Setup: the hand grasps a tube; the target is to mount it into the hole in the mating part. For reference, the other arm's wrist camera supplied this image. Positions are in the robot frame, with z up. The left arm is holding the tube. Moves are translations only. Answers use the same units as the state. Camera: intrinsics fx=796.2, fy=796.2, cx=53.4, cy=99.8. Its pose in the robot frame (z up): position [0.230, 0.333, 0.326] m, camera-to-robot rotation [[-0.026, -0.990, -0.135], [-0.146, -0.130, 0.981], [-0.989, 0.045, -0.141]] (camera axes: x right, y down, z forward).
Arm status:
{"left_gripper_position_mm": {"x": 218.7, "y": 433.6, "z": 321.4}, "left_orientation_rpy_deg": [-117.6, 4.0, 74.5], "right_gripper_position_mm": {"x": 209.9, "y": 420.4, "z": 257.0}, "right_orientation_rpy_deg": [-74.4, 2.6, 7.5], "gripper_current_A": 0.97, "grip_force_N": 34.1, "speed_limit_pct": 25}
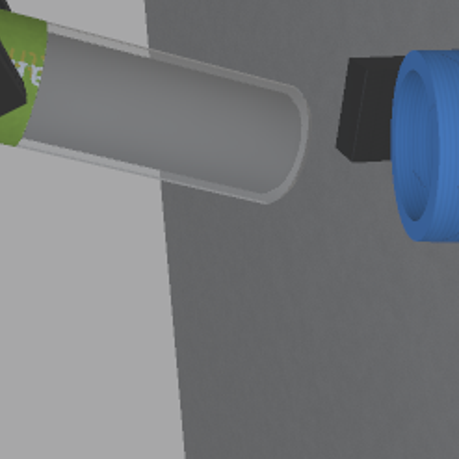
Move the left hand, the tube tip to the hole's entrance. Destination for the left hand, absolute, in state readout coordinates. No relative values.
{"x": 220.6, "y": 420.8, "z": 310.5}
